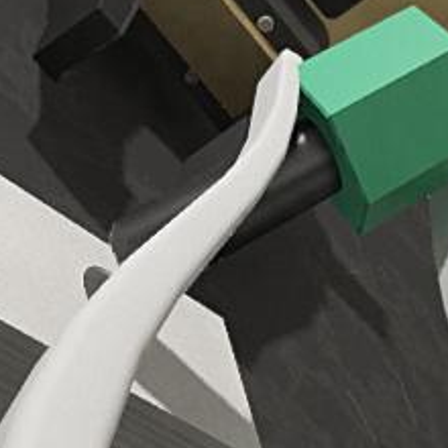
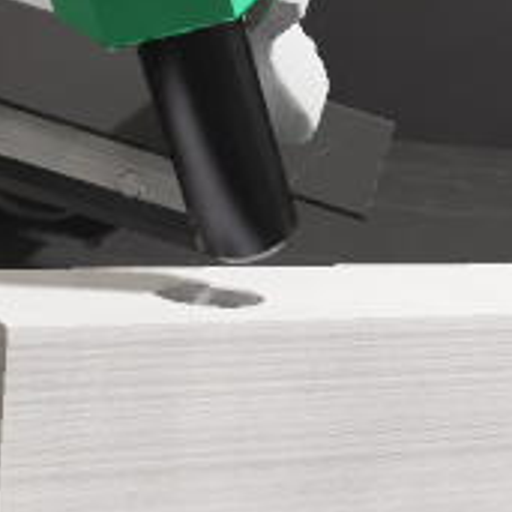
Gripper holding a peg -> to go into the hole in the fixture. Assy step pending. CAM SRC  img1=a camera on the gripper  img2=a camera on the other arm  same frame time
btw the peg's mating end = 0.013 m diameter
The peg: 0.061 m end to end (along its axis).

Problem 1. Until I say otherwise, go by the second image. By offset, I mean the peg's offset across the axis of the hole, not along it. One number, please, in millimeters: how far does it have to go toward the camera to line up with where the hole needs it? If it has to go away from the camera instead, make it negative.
+4.2 mm
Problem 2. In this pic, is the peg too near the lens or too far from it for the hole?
Too far
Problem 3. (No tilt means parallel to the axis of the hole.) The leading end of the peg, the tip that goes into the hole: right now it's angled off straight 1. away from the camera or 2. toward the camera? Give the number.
1
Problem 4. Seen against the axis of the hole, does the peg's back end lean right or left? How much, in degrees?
Left, 18 degrees
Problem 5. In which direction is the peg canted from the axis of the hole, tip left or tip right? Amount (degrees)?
Right, 18 degrees
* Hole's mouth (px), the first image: (115, 305)
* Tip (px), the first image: (120, 267)
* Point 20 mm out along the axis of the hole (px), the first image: (213, 216)
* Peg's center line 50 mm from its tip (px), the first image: (398, 110)
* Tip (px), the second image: (250, 243)
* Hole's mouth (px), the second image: (207, 294)
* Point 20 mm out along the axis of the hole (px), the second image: (221, 134)
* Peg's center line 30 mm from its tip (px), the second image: (188, 30)
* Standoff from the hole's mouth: 6.2 mm
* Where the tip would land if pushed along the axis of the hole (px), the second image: (246, 291)
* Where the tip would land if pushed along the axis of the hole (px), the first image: (88, 295)
